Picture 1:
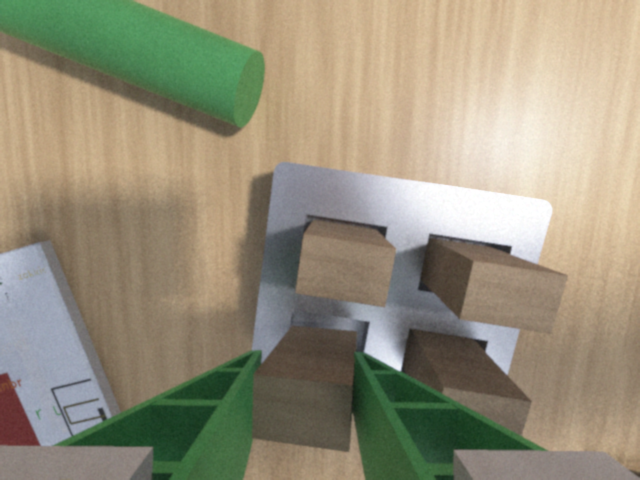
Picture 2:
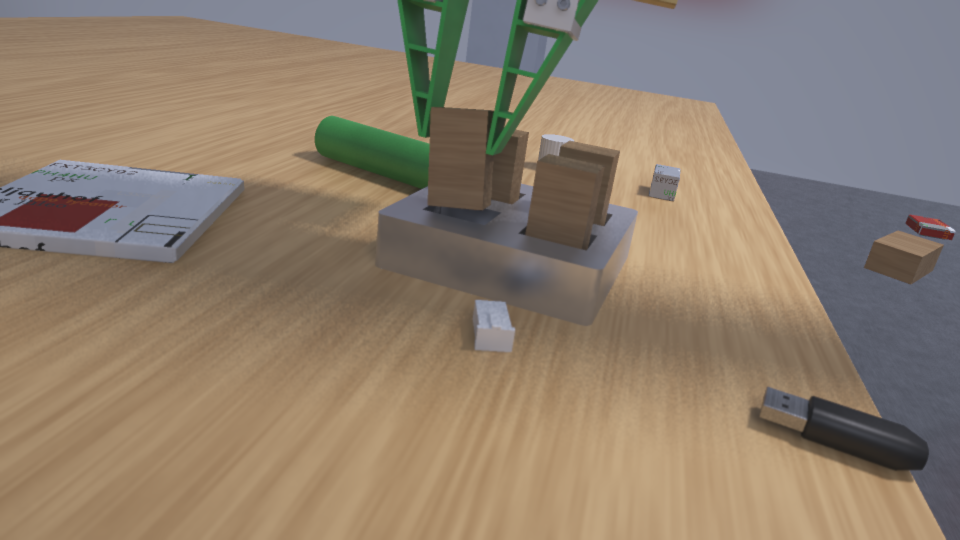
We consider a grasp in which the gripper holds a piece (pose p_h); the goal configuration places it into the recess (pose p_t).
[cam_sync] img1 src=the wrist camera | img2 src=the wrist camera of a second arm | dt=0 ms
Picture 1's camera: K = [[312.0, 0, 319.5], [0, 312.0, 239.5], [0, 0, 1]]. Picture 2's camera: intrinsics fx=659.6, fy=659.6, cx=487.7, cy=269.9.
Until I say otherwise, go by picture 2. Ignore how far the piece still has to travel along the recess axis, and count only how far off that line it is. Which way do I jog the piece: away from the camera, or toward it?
away

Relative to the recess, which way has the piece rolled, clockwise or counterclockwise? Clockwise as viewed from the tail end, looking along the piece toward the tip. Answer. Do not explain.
Counterclockwise

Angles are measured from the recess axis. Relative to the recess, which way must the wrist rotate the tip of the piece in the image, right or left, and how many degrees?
Left, 4 degrees

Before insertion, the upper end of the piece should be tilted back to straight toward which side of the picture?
Right

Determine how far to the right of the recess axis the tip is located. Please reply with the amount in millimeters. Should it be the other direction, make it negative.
-1

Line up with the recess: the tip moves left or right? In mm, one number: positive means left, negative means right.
-1

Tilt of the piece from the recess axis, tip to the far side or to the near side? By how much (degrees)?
Near side, 9°

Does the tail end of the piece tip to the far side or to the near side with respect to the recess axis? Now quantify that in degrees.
Far side, 9°
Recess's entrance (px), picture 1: x=326, y=341
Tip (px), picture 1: x=323, y=349
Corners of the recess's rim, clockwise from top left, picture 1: x=292, y=309, x=370, y=321, x=360, y=373, x=284, y=361
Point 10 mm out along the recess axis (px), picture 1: x=325, y=356
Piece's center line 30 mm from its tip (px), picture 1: x=306, y=394
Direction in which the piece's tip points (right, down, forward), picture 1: [0.14, -0.02, 0.99]
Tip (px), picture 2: x=459, y=205
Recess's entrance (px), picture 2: x=462, y=211
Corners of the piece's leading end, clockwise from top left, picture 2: x=427, y=205, x=438, y=200, x=490, y=205, x=482, y=210
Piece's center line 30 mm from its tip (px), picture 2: x=463, y=129
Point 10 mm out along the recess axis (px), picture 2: x=465, y=187
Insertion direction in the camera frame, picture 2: [-0.13, 0.91, 0.39]
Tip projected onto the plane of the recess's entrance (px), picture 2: x=458, y=211
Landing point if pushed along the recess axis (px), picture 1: x=323, y=345
